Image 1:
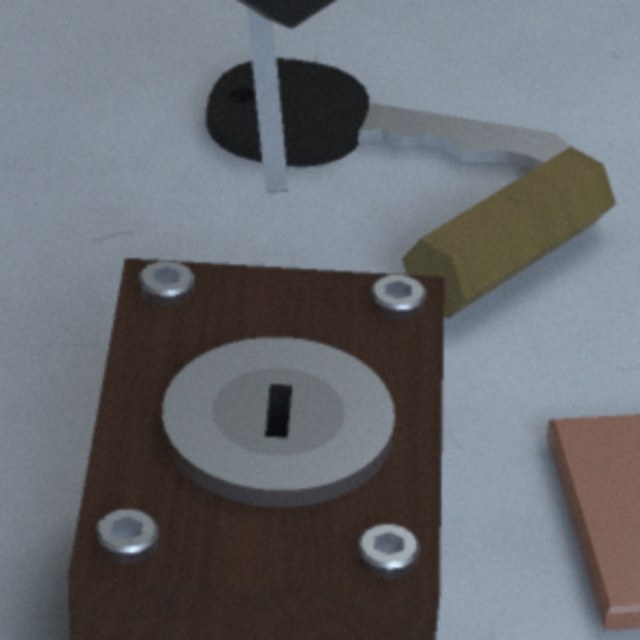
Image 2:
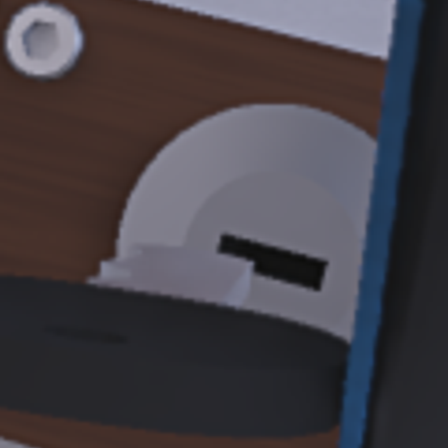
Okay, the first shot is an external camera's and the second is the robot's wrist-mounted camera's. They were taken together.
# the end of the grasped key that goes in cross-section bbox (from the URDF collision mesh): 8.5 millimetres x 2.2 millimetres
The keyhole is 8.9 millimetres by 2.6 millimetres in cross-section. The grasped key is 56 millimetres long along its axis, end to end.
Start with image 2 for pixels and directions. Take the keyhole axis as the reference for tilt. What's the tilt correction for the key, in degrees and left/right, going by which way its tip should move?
5.6° right
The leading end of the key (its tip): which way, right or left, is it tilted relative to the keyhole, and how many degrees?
Left, 5.6°
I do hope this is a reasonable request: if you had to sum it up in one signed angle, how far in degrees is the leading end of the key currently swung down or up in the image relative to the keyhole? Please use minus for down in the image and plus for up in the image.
+7.0°
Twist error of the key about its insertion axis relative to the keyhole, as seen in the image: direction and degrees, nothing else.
counterclockwise 6.4°
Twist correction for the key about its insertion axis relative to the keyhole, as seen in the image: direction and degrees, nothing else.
clockwise 6.4°
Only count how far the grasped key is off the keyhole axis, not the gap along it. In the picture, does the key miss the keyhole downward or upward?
It misses downward in the picture.
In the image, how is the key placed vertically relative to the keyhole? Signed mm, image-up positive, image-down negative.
-1.0 mm
